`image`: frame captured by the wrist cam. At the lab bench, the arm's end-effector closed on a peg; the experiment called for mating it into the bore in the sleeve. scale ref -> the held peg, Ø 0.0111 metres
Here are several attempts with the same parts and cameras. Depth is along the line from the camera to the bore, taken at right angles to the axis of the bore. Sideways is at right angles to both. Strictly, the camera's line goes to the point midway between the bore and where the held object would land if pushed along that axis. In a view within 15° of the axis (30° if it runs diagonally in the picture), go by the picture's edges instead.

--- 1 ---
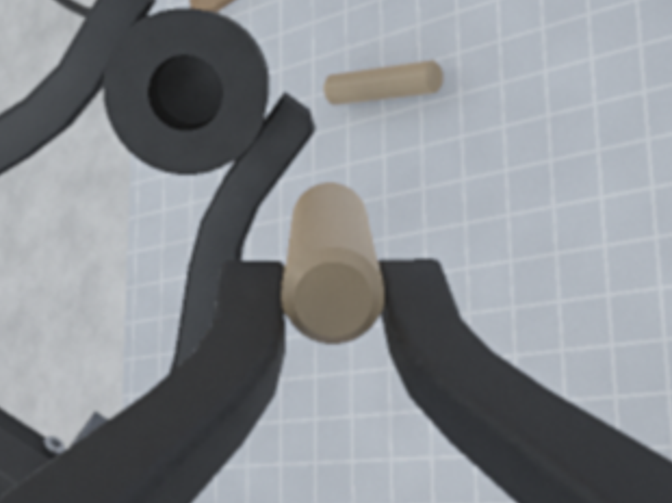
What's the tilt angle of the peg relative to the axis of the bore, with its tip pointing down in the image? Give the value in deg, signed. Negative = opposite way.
-1
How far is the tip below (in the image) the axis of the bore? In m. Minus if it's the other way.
+0.0175
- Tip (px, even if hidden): (329, 217)

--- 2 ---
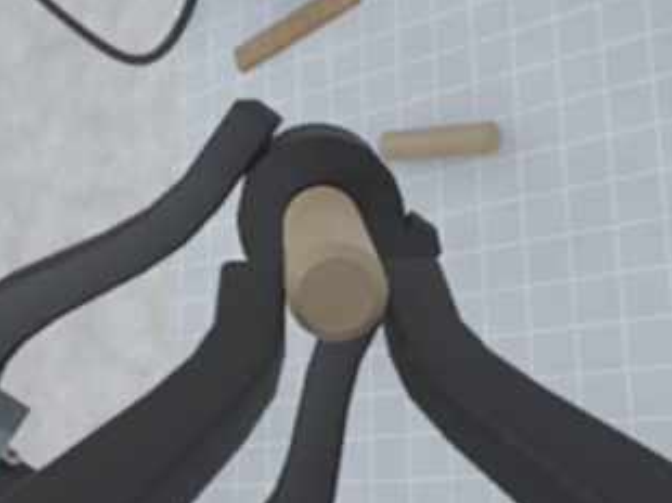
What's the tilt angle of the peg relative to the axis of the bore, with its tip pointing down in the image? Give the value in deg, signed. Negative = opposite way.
0
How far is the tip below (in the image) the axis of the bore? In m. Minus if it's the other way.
0.0000
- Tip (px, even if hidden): (321, 222)

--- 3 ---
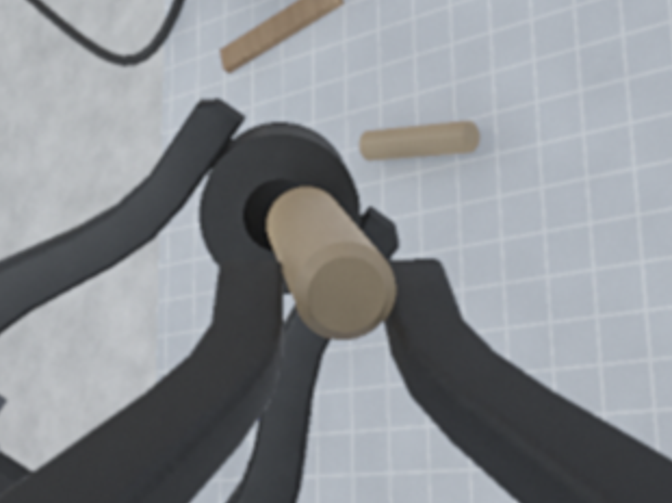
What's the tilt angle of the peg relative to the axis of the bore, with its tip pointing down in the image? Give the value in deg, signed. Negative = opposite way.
0
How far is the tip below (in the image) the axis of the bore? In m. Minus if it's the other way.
-0.0003
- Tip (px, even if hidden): (304, 223)

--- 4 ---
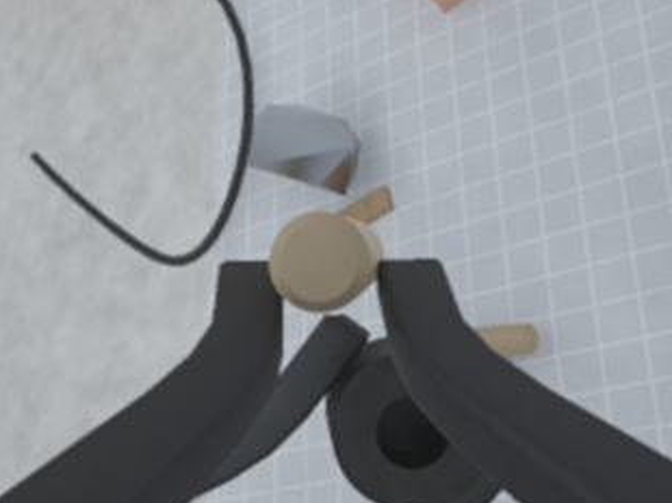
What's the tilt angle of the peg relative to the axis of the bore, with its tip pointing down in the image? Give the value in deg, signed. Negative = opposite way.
+1
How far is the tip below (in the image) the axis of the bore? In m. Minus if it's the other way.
-0.0273
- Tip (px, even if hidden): (347, 256)

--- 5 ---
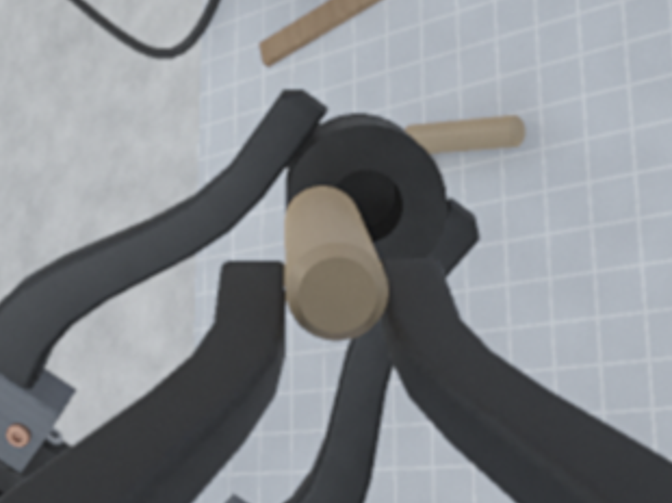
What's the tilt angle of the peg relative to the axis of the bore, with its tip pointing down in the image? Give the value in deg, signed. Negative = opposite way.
0
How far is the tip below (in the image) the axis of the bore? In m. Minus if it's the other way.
+0.0010
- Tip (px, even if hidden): (321, 222)

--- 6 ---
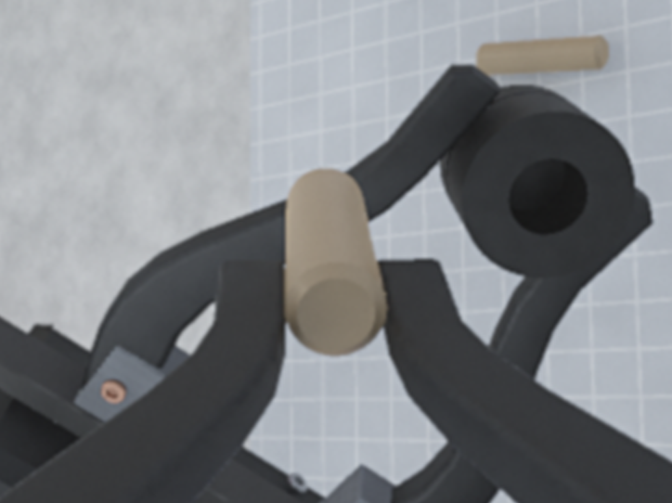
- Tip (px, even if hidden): (324, 202)

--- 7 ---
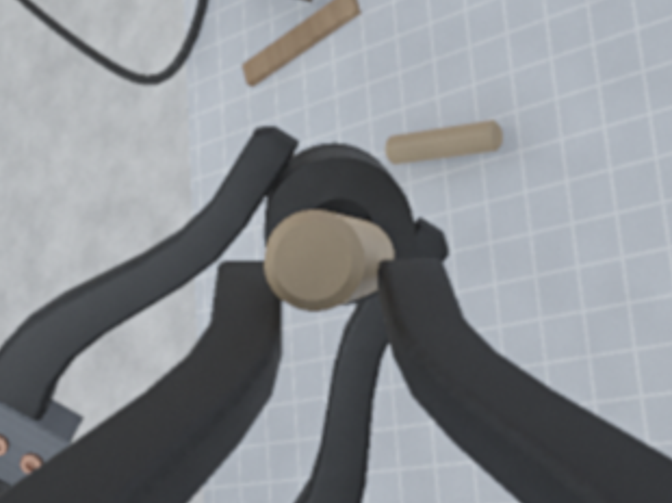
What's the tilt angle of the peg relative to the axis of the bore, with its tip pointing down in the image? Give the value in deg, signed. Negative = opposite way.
+12
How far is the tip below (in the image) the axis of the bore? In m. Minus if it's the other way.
0.0000
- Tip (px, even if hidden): (357, 258)
